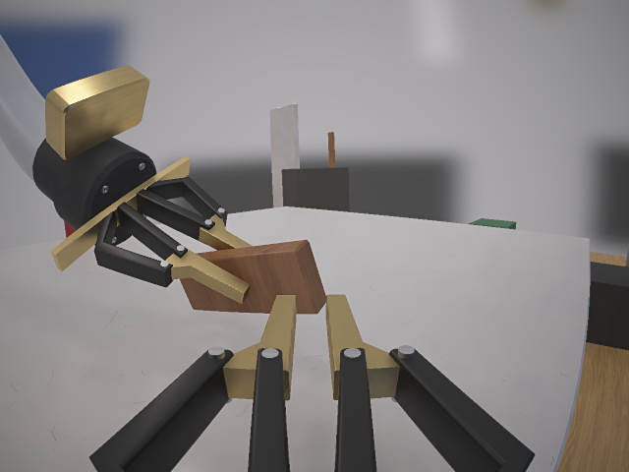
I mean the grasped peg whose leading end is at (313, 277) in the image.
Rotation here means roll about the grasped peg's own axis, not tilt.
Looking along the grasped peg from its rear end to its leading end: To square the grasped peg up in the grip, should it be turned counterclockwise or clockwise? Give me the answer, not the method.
clockwise
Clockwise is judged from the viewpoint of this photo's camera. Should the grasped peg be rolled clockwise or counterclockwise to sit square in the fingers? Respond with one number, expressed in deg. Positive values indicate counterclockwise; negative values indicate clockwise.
11.8
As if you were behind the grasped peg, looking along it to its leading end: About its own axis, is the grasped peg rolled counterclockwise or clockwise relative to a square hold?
counterclockwise
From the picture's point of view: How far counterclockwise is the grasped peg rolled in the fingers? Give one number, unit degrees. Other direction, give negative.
-11.8
